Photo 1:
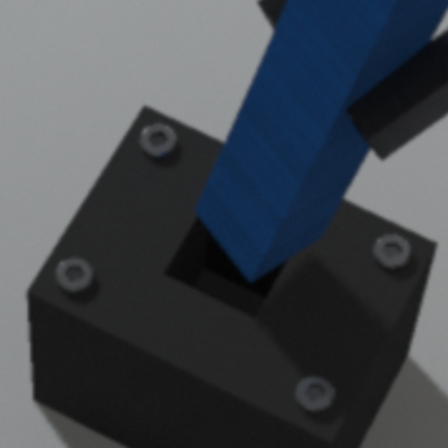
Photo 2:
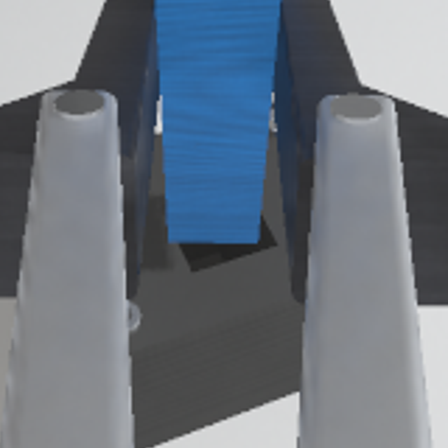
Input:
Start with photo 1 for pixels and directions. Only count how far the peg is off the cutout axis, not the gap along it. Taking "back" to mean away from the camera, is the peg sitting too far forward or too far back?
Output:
too far back

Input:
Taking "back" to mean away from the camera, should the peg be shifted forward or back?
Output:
forward

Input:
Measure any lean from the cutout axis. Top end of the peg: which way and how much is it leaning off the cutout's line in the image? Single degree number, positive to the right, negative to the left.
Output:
9.6°

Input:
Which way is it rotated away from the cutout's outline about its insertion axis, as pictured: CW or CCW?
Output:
CW

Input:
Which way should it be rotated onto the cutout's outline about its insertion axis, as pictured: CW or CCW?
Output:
CCW

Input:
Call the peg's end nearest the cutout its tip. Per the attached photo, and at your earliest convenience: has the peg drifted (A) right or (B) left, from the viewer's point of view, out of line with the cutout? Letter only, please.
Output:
A

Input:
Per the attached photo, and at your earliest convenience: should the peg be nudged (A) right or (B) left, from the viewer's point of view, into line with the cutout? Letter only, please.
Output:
B

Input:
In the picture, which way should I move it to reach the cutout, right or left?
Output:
left
